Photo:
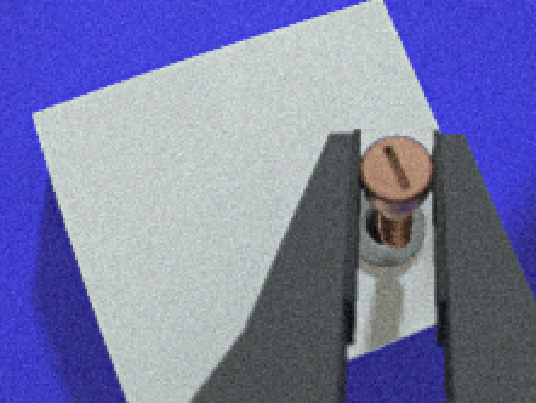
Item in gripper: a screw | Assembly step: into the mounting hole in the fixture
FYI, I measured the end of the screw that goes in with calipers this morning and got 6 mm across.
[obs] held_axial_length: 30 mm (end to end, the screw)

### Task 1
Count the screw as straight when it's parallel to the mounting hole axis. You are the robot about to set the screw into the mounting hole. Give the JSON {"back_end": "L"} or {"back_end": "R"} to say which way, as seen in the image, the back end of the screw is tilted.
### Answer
{"back_end": "L"}
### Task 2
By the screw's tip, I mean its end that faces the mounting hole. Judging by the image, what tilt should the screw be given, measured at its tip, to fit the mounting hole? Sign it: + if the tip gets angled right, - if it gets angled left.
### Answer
-9°
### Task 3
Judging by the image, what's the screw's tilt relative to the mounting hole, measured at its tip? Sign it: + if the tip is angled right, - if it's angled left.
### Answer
9°
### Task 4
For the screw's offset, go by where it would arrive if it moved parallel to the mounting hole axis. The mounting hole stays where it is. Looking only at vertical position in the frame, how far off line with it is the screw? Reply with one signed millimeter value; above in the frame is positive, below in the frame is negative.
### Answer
-3 mm
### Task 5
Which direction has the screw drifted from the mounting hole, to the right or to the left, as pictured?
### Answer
It has drifted to the right.
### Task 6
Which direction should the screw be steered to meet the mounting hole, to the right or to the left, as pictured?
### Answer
It should be steered to the left.
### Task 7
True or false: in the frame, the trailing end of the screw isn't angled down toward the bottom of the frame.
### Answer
True
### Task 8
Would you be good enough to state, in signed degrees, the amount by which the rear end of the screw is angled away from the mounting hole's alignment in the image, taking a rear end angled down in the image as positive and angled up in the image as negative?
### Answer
-7°
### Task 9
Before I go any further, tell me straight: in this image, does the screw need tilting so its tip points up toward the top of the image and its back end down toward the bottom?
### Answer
Yes
